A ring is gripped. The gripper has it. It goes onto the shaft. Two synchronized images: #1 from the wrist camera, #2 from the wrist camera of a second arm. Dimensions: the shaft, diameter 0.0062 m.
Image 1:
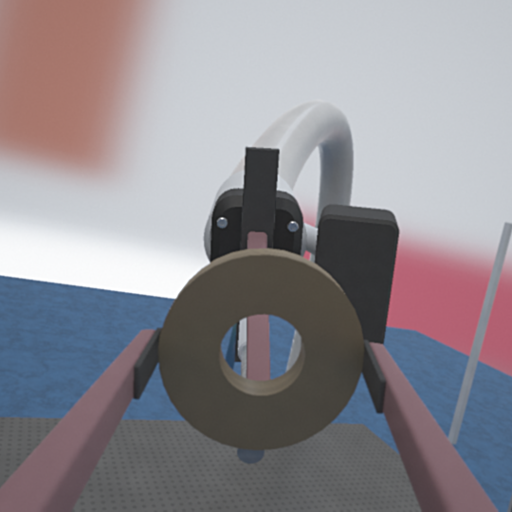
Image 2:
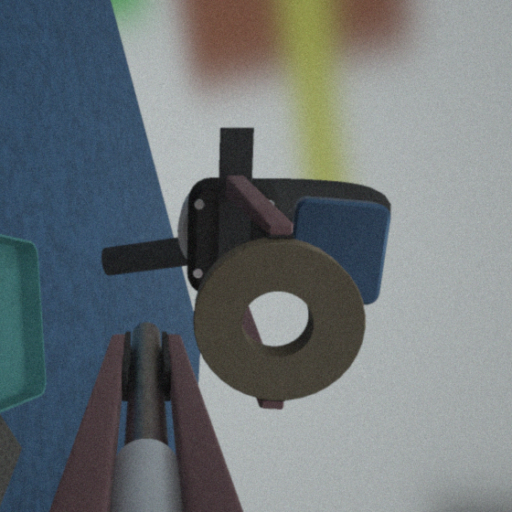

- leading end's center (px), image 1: (261, 343)
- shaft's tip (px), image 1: (250, 452)
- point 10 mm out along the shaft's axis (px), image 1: (250, 486)
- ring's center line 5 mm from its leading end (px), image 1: (262, 353)
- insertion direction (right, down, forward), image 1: [-0.04, -0.27, 0.96]
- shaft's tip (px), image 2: (146, 335)
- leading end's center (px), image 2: (277, 324)
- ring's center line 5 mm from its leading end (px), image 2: (274, 316)
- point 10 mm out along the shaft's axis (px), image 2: (146, 318)
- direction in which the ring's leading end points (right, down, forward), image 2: [-0.13, 0.20, -0.97]
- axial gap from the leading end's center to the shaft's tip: 4.9 mm
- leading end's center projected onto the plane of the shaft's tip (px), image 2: (283, 333)
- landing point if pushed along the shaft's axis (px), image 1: (261, 331)

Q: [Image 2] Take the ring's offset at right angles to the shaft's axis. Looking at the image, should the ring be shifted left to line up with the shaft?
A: Yes

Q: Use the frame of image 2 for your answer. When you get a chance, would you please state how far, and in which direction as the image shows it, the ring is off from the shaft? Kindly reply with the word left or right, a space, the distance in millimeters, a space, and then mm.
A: right 28.5 mm

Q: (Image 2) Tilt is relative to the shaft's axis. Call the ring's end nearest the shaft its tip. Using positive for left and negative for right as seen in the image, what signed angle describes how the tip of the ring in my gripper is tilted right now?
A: 7°

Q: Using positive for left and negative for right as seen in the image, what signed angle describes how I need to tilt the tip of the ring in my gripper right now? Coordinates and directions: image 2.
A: -7°

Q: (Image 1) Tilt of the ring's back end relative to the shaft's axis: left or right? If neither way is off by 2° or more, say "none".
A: none

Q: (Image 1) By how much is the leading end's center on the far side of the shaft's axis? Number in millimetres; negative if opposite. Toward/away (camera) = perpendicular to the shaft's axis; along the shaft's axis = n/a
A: -30.1

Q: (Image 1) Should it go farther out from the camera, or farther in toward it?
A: Farther out from the camera, 30.1 mm.
